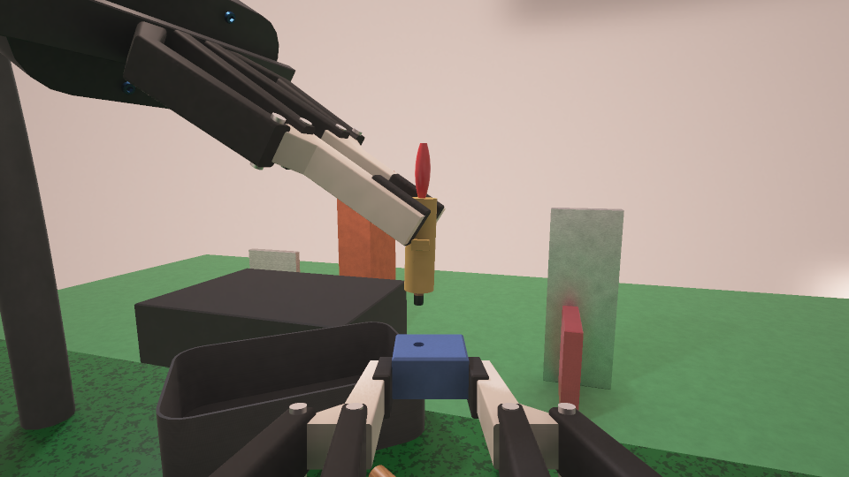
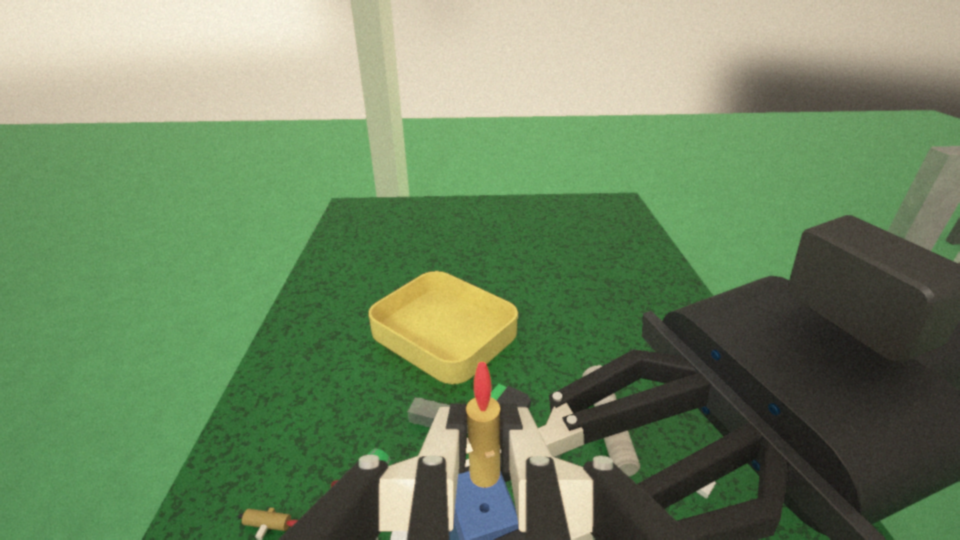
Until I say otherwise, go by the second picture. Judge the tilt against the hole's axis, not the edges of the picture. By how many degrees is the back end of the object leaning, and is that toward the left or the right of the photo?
1.7°, toward the left.
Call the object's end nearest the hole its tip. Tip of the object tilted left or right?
Right
